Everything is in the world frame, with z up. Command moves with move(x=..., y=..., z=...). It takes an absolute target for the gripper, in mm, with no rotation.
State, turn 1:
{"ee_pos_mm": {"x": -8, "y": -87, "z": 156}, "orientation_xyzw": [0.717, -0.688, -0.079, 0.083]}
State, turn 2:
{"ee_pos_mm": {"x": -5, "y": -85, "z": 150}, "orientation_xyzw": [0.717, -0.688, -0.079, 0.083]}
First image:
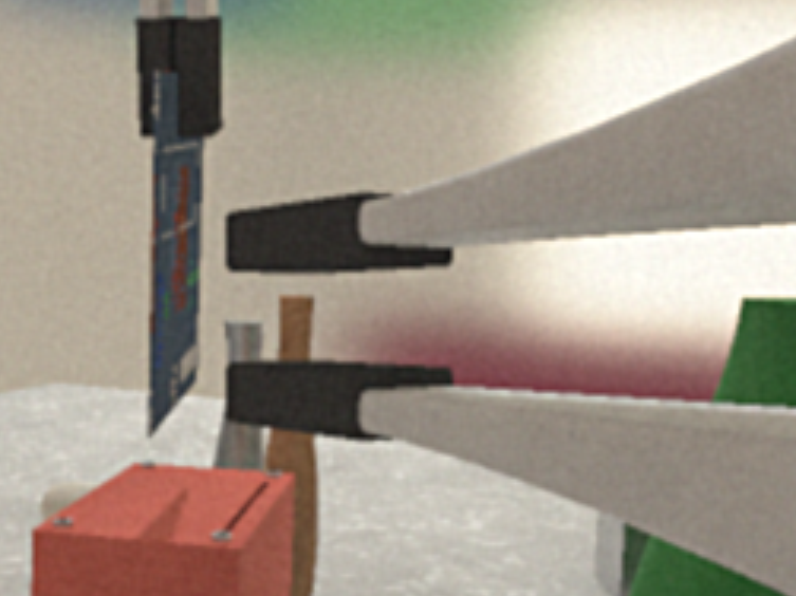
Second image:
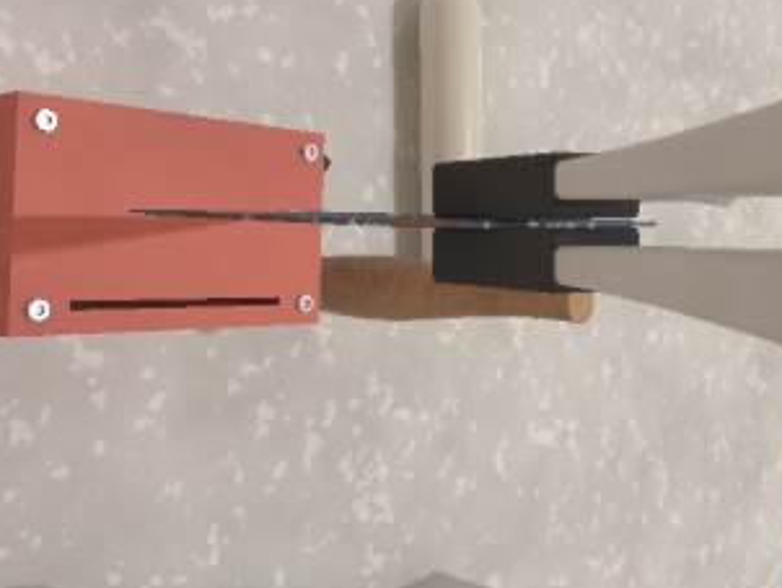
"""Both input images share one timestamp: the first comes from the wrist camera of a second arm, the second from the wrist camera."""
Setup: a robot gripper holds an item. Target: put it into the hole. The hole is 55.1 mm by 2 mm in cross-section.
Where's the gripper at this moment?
{"x": -5, "y": -85, "z": 150}

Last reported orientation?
[0.717, -0.688, -0.079, 0.083]
